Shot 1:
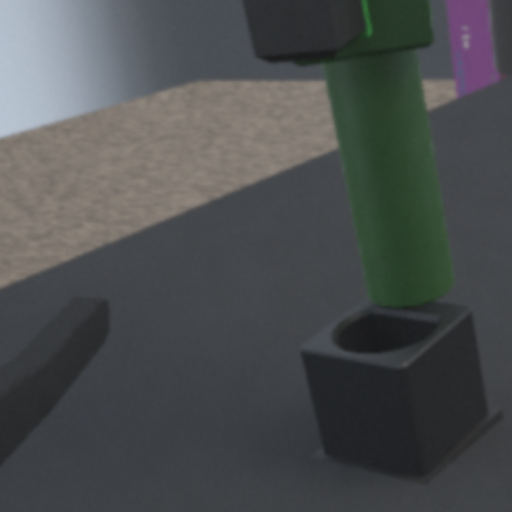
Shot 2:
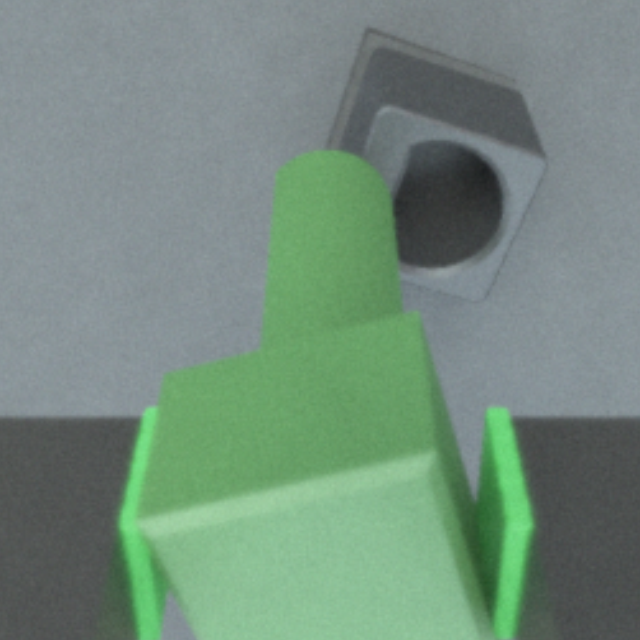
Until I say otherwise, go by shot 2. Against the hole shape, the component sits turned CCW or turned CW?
CCW
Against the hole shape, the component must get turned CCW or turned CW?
CW
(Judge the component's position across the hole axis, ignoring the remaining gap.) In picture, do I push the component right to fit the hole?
Yes
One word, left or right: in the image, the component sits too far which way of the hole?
left
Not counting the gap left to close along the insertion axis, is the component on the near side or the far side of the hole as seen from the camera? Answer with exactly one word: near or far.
near
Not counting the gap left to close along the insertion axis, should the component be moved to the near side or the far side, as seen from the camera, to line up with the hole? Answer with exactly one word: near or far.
far
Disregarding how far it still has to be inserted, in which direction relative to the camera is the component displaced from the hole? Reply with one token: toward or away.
toward
